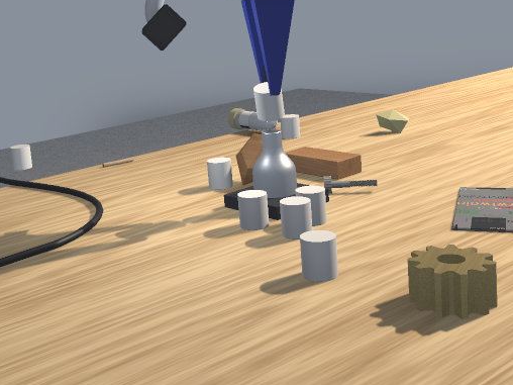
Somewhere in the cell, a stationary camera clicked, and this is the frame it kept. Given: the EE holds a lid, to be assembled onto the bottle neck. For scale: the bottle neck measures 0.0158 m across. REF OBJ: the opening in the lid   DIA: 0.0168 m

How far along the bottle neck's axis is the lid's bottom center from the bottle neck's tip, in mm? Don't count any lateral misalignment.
12.8 mm

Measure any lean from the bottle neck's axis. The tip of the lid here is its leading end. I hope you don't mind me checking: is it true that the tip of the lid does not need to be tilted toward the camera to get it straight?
No

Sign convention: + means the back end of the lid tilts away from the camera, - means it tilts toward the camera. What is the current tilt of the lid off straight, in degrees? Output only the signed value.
-16

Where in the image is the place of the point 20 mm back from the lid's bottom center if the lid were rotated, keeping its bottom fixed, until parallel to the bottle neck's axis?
(269, 90)

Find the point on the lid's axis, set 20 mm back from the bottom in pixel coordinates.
(267, 92)

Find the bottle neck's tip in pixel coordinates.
(271, 131)

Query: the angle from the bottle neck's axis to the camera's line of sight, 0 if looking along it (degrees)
79 deg

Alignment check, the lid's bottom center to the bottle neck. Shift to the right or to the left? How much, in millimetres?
Left, 0.7 mm

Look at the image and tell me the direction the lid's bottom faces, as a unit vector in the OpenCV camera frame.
[0.18, 0.89, 0.41]

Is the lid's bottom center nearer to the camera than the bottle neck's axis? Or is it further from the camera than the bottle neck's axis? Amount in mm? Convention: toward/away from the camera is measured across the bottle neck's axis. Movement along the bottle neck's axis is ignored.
Hard to tell from this view: somewhere between 9.0 mm nearer and 9.0 mm further. I'd look again from closer, or from another side.

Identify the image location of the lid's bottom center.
(271, 115)
